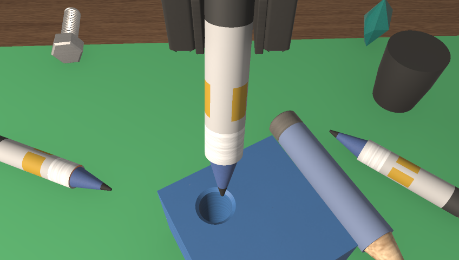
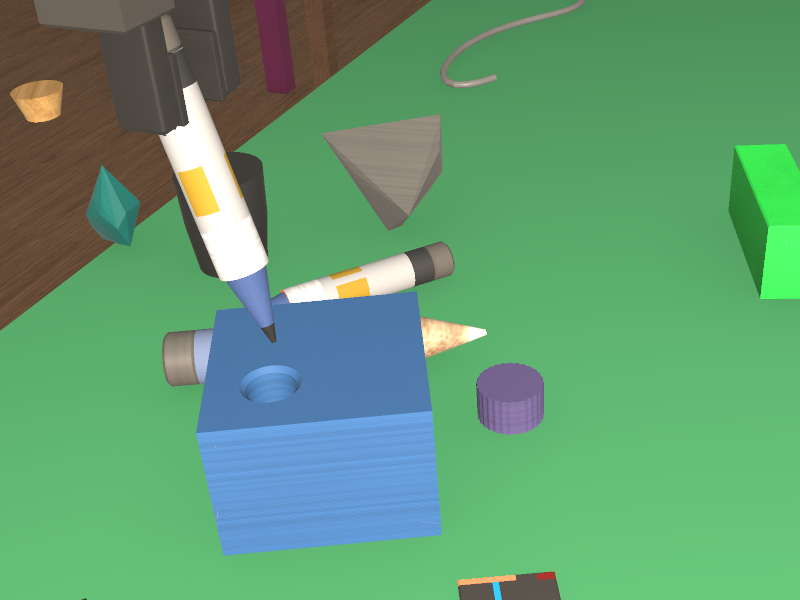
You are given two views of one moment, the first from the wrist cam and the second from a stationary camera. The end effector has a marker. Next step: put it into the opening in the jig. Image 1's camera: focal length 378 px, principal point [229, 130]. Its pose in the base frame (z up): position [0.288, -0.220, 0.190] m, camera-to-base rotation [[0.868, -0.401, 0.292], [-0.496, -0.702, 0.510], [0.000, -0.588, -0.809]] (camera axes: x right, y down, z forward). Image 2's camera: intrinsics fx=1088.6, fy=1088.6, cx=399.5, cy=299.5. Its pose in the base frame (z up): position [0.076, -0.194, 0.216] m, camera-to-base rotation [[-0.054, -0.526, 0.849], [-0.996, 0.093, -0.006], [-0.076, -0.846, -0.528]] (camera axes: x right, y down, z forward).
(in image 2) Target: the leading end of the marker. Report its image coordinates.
[274, 341]
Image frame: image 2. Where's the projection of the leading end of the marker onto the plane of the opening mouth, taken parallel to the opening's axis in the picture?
[280, 378]
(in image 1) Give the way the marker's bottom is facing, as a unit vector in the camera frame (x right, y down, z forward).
[-0.04, 0.80, 0.60]
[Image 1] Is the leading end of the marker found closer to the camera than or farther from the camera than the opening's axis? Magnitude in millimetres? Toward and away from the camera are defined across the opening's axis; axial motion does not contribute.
1.4 mm closer
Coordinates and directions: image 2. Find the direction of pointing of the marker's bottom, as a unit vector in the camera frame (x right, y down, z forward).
[0.32, 0.88, 0.36]
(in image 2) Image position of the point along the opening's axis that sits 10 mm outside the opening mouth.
[265, 353]
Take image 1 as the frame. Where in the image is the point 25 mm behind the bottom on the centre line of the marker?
[224, 145]
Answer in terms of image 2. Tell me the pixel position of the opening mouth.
[270, 383]
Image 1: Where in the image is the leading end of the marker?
[222, 195]
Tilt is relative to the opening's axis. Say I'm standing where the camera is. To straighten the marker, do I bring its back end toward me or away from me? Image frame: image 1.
Toward
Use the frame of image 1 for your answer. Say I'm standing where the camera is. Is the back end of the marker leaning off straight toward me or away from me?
Away
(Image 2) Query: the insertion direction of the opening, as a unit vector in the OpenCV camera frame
[0.08, 0.85, 0.53]
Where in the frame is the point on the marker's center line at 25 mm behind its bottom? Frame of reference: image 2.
[239, 258]
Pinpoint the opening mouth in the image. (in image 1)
[215, 205]
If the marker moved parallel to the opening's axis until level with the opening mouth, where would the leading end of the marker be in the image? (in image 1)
[222, 208]
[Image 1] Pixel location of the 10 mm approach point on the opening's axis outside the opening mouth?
[214, 194]
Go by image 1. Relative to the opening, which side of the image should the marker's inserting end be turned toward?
Right
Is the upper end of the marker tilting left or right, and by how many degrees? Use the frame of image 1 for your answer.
Right, 3 degrees
